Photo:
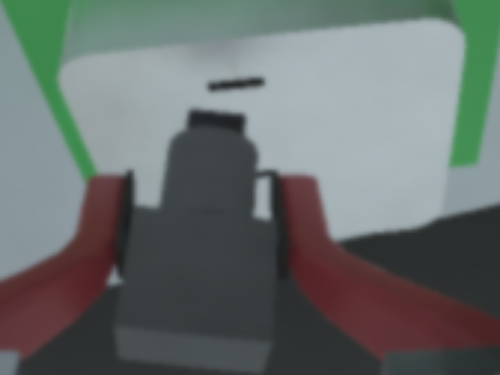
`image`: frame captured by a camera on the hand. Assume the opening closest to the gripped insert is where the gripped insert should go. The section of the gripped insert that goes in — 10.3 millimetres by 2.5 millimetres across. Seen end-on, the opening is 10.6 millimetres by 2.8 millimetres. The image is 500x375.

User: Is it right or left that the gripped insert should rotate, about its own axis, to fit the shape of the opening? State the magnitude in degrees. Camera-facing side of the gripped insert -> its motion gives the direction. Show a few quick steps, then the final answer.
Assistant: Across its tip, its midline runs from (189, 112) to (245, 118)
Matched to the opening, that would run from (189, 115) to (245, 114)
So it's rolled about 11° right
Final answer: 11° left

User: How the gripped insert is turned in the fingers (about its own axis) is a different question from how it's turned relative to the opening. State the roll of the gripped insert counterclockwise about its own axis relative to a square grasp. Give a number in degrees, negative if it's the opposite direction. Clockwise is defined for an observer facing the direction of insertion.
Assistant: -3

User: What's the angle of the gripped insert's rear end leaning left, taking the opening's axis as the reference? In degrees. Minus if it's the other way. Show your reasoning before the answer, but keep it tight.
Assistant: Tip at (217, 115)
30 mm back along its center line: (200, 268)
If it were straight, that would be at (219, 268)
The difference has a component of 18.7 px left
At about 6.54 px/mm, that's 18.7 / 6.54 = 2.9 mm
Its rear end leans asin(2.9 / 30) = 6° that way, so its tip points right
Final answer: 6

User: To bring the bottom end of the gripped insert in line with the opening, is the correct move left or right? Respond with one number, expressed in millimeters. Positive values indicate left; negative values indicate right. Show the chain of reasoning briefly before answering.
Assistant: Tip at (217, 115), opening at (235, 84)
Gap along the axis ≈ 8.7 mm
Pushed straight in, it lands at (216, 77)
Its miss has a component of 19.2 px left
Scale that way ≈ 5.49 px/mm
Offset = 19.2 / 5.49 = 3.5 mm
Final answer: -3.5

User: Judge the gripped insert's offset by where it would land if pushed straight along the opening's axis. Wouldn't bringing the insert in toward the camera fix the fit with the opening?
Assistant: No

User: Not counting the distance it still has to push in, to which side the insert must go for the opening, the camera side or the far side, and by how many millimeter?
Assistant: To the far side, 2.0 mm.
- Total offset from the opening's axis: 4.0 mm
